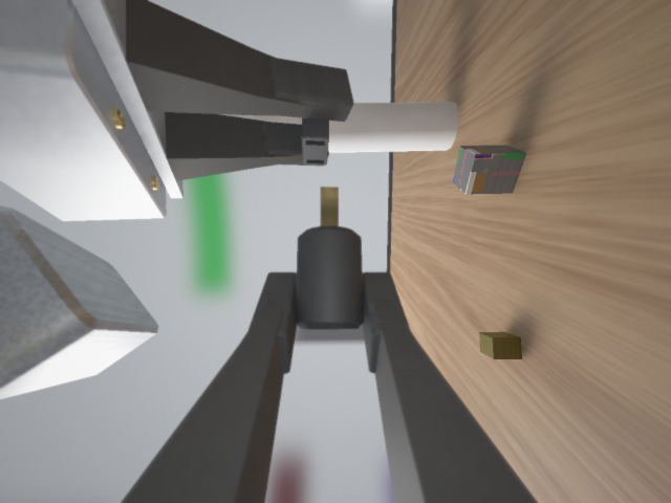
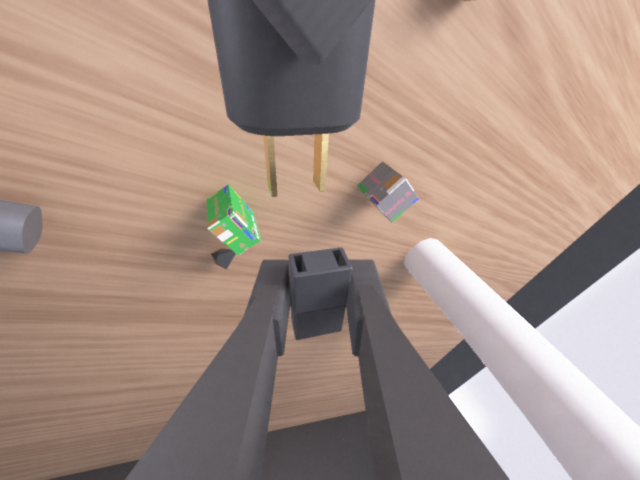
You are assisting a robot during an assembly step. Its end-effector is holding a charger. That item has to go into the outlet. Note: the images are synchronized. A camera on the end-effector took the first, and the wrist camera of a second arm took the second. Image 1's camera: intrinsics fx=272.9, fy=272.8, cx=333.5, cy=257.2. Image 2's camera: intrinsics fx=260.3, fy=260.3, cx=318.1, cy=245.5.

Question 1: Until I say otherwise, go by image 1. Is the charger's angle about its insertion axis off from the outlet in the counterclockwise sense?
Yes.
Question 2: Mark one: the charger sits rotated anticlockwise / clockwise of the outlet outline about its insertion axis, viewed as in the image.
anticlockwise
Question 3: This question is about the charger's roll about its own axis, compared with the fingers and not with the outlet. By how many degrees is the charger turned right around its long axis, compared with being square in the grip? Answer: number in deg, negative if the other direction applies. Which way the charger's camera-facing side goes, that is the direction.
0
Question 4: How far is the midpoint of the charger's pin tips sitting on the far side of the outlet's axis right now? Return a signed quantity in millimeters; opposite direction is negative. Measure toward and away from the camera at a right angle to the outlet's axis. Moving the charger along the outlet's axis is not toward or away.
-6.0
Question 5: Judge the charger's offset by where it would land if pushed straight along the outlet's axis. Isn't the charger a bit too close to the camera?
Yes
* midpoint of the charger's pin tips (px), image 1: (329, 195)
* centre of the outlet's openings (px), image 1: (315, 152)
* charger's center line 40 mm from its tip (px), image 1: (329, 303)
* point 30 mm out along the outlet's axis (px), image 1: (314, 221)
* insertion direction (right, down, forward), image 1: [-0.01, -0.97, 0.24]
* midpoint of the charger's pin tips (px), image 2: (296, 189)
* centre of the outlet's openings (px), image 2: (319, 260)
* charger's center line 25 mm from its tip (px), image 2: (294, 80)
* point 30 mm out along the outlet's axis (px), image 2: (325, 168)
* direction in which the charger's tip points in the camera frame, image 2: [-0.04, 0.77, 0.64]
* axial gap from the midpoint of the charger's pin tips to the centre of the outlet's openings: 22.1 mm
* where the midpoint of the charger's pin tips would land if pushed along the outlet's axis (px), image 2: (297, 251)
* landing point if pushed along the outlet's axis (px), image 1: (329, 143)
